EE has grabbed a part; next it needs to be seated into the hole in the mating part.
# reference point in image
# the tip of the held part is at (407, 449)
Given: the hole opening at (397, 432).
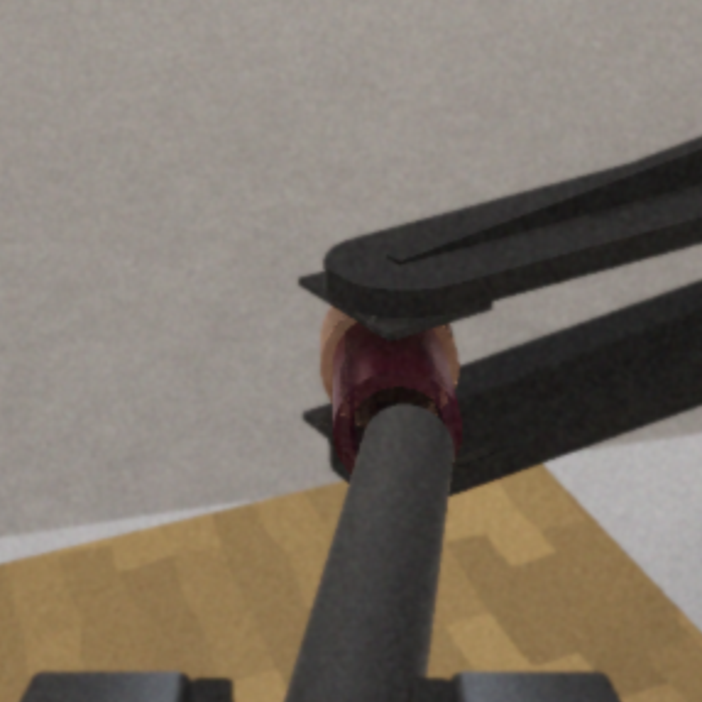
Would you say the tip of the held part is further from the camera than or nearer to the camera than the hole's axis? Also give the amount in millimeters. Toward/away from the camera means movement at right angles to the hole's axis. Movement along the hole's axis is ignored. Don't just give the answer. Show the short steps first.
Tip at (407, 449), hole at (397, 432)
Gap along the axis ≈ 12.5 mm
Pushed straight in, it lands at (399, 390)
Its miss has a component of 41.2 px nearer to the camera
Scale that way ≈ 8.4 px/mm
Offset = 41.2 / 8.4 = 4.9 mm
Final answer: nearer, 4.9 mm

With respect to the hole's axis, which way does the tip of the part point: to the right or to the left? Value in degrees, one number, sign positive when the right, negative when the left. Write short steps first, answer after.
Tip at (407, 449)
30 mm back along its center line: (369, 629)
If it were straight, that would be at (436, 659)
The difference has a component of 62.1 px to the left
At about 13.31 px/mm, that's 62.1 / 13.31 = 4.7 mm
Its back end leans asin(4.7 / 30) = 9° that way, so its tip points to the right
Final answer: 9

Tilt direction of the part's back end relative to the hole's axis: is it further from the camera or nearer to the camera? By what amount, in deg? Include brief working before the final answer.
Tip at (407, 449)
30 mm back along its center line: (369, 629)
If it were straight, that would be at (436, 659)
The difference has a component of 33.0 px nearer to the camera
At about 12.16 px/mm, that's 33.0 / 12.16 = 2.7 mm
Its back end leans asin(2.7 / 30) = 5° that way, so its tip points further from the camera
Final answer: nearer, 5°

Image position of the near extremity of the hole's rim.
(391, 387)

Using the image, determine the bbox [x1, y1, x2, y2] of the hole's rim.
[349, 387, 445, 476]

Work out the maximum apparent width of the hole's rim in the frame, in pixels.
96 px

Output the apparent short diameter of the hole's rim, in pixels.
90 px

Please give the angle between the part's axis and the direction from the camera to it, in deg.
26°

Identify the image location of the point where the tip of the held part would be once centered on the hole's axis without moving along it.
(405, 495)
